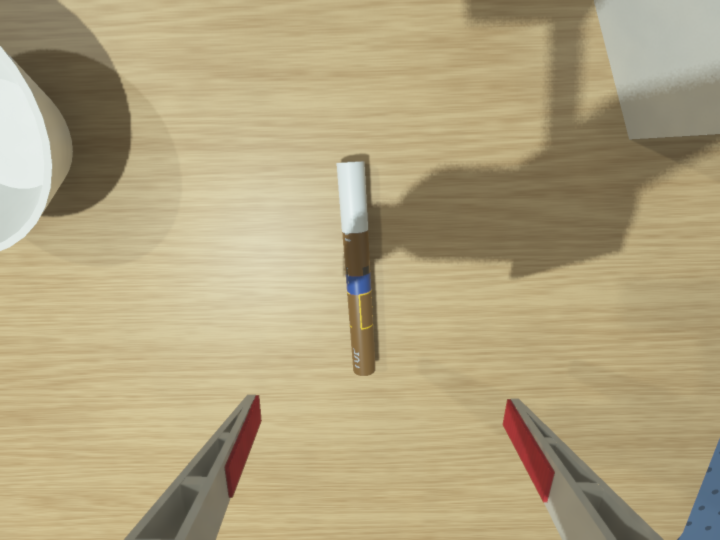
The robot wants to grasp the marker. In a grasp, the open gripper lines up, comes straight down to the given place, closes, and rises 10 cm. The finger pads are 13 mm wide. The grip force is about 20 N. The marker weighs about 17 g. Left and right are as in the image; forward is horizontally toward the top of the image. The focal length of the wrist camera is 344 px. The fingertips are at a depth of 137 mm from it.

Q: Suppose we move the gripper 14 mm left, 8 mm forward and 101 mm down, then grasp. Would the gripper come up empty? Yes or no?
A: No
